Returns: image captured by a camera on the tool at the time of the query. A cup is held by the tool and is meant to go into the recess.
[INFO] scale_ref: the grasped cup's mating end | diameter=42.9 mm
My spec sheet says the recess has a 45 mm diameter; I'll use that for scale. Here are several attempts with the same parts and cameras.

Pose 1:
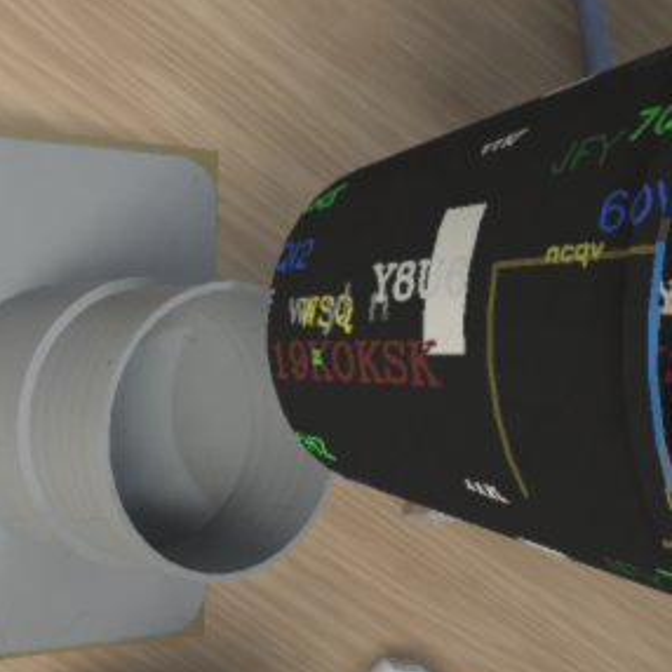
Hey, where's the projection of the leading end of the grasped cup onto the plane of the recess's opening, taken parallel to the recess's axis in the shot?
(247, 329)

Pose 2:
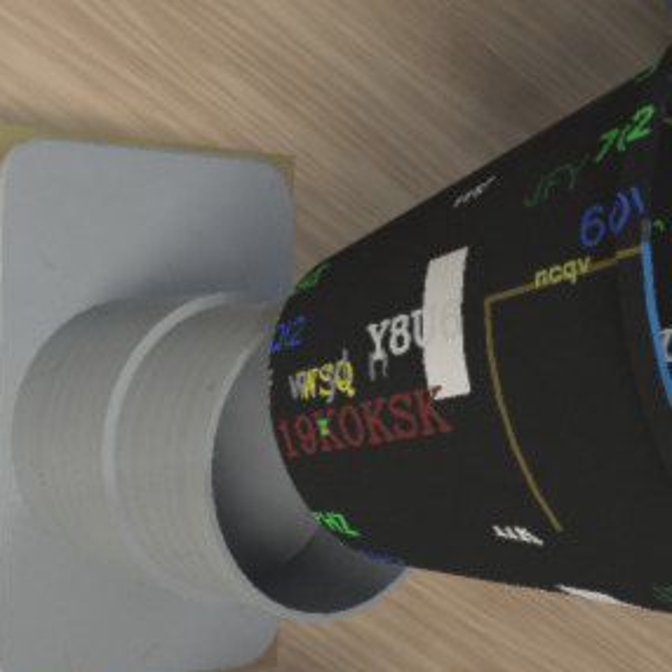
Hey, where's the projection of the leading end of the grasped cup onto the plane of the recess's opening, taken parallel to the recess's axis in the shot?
(322, 398)

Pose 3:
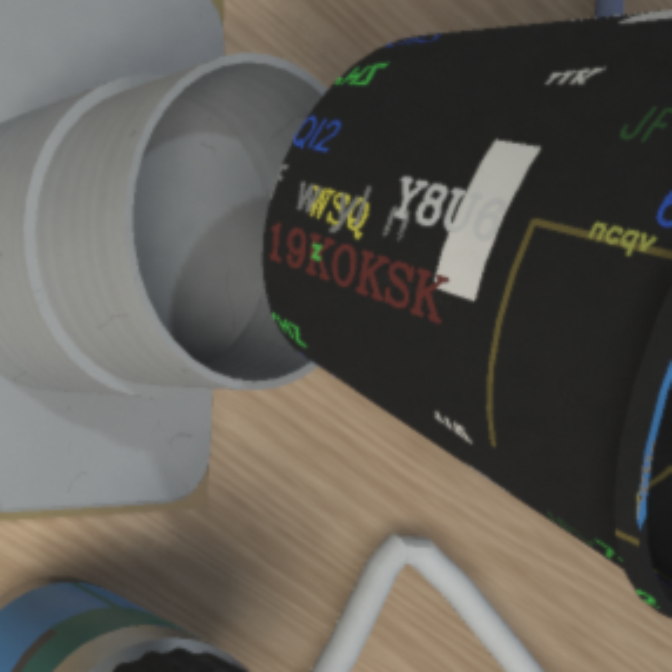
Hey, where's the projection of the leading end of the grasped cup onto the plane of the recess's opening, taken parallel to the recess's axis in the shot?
(283, 225)

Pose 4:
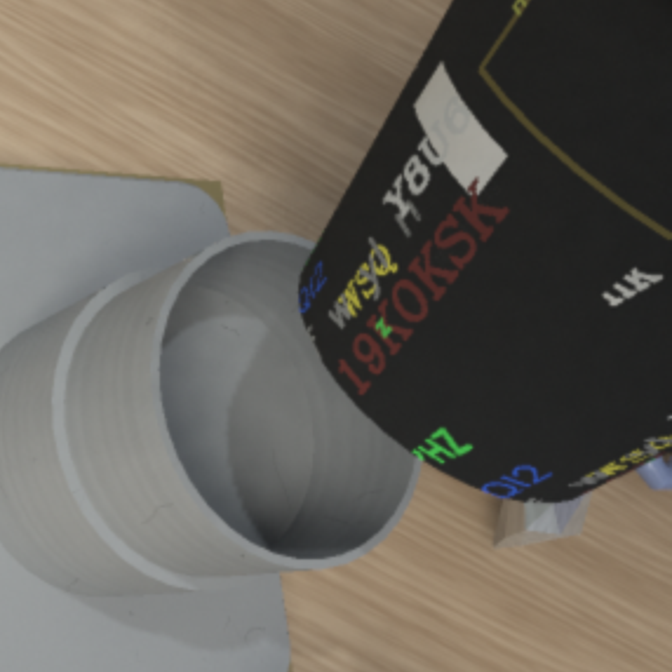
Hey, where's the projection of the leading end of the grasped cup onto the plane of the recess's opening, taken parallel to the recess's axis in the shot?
(337, 391)

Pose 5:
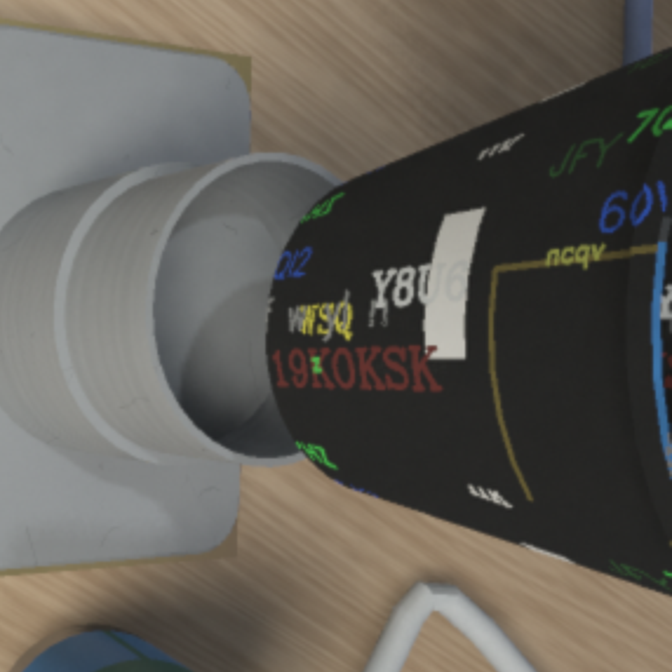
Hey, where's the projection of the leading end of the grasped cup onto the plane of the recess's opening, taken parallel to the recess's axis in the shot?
(275, 336)

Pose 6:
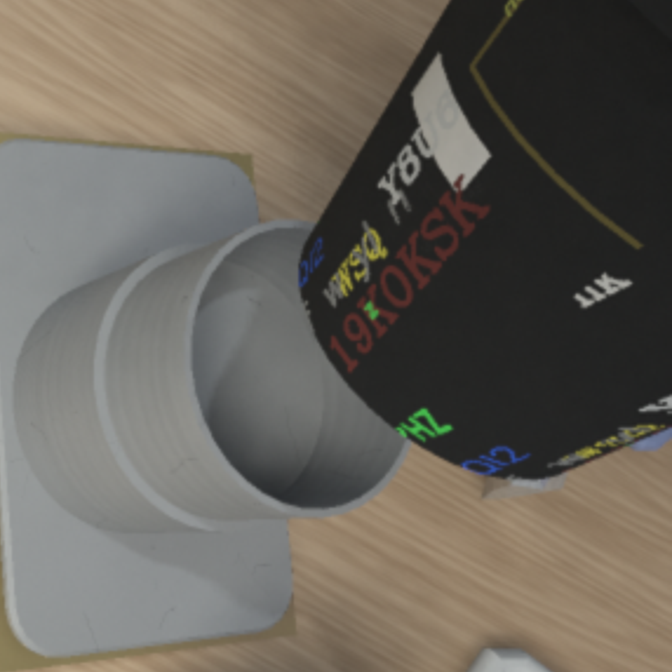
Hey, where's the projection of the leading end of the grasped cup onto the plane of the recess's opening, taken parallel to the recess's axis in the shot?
(272, 370)

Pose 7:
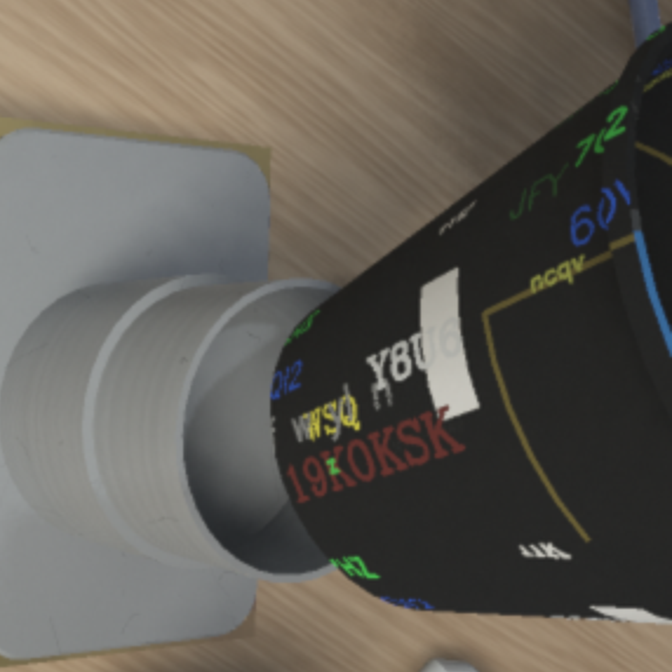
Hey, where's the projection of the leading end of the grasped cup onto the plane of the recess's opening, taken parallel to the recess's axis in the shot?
(269, 433)

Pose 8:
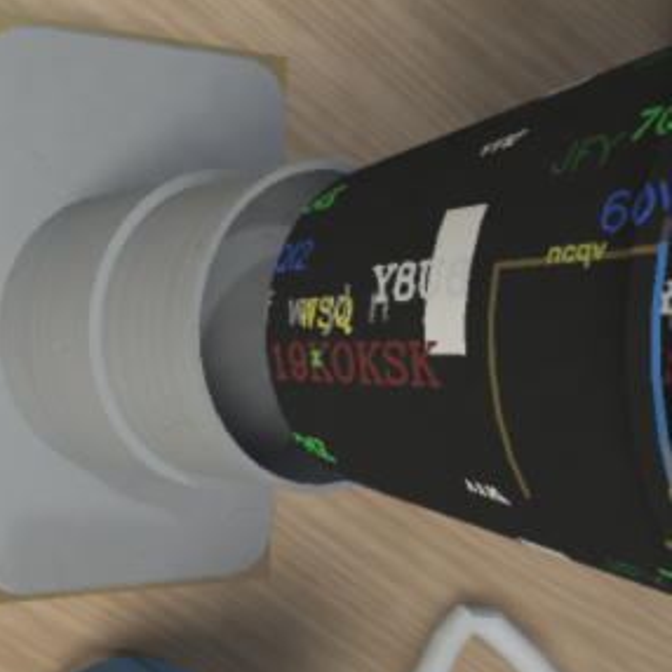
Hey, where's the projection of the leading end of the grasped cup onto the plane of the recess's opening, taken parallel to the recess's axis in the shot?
(326, 328)
